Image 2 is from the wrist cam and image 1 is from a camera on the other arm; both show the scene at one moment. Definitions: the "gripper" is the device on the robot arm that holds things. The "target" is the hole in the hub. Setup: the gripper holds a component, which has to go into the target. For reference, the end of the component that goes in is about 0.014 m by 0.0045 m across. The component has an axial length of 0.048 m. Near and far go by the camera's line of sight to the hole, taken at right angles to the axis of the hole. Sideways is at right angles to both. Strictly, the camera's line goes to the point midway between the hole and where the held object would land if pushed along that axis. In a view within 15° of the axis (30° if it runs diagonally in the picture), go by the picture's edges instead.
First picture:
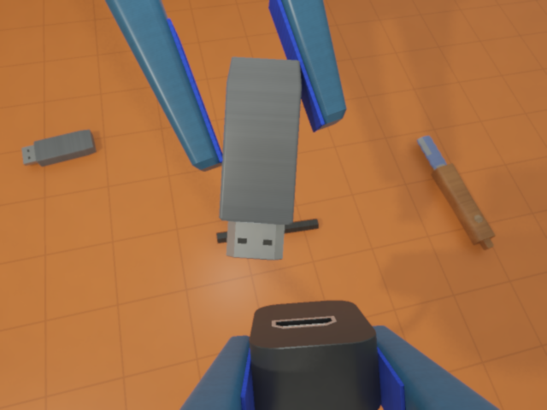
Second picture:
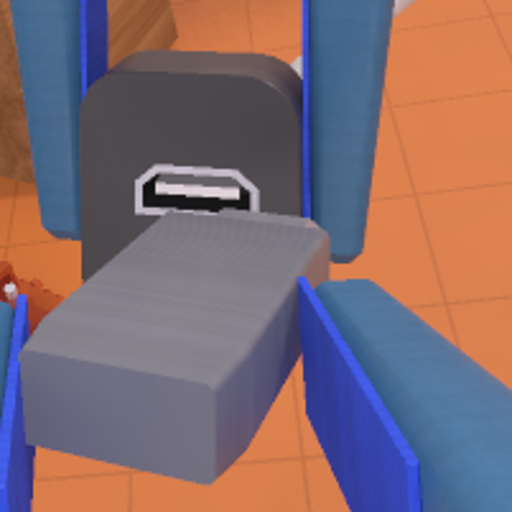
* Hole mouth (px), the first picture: (303, 322)
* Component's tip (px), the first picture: (254, 257)
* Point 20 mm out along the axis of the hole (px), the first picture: (297, 243)
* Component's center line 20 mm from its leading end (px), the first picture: (259, 177)
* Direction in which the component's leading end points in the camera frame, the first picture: [-0.06, 1.00, 0.04]
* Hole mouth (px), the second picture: (196, 192)
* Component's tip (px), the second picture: (267, 232)
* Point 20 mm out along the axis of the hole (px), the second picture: (167, 244)
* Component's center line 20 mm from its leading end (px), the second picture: (216, 292)
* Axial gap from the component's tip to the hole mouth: 17.6 mm
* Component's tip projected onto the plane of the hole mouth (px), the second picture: (282, 187)
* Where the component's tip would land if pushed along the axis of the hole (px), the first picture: (260, 327)

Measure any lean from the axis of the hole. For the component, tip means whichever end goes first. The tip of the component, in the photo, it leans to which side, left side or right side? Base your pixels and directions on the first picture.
left

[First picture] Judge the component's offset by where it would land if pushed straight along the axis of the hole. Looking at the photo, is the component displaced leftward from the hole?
Yes

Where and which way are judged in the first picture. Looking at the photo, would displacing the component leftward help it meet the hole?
No

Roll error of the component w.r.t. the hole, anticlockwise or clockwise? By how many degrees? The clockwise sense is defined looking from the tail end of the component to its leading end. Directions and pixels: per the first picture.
0 degrees

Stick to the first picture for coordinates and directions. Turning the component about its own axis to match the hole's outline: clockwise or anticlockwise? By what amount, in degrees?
0 degrees

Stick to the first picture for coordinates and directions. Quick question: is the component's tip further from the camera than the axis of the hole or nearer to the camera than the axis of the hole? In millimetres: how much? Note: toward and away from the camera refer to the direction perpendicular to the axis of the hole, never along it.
1.4 mm nearer

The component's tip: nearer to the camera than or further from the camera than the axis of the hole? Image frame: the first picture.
Nearer

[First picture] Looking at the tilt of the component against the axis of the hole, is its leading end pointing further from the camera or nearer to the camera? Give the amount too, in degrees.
1 degree further
